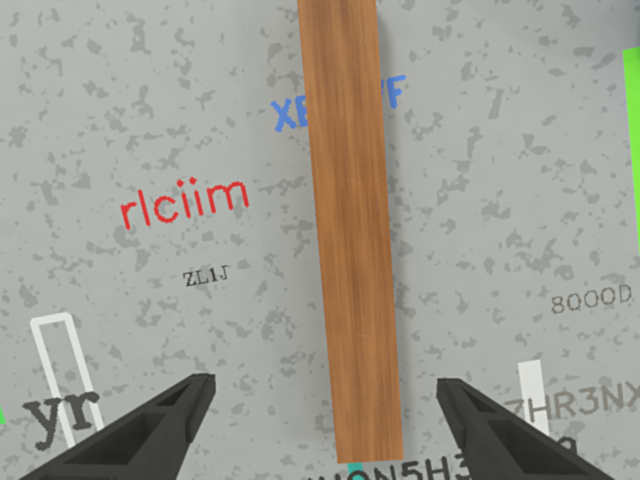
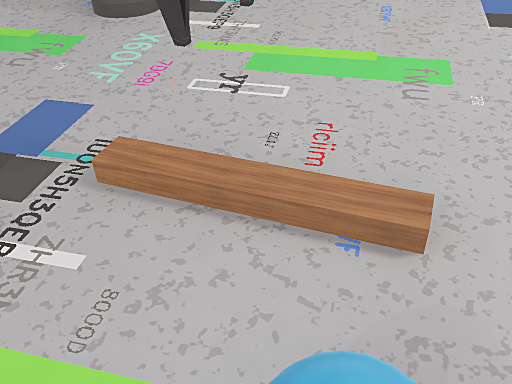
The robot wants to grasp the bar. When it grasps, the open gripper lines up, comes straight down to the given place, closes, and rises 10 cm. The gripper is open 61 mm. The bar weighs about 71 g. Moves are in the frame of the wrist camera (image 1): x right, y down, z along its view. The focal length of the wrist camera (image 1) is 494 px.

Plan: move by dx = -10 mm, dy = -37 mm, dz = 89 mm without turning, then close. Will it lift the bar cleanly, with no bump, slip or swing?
No.

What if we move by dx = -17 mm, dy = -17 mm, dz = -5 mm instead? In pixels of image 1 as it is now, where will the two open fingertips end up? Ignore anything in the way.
[148, 326] and [376, 330]
